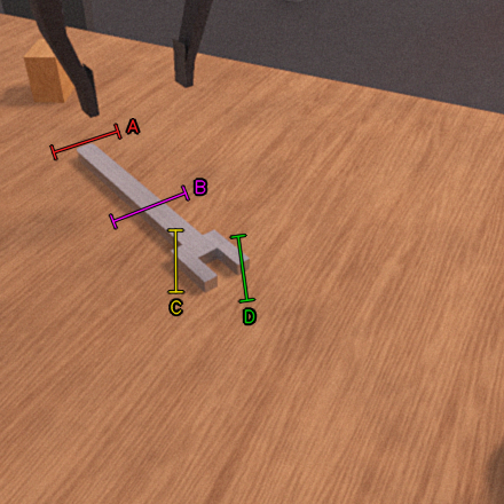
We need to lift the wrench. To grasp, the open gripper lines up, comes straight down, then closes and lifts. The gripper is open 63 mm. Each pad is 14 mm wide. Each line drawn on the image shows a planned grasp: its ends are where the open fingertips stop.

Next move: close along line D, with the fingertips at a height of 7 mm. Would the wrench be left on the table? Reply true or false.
true
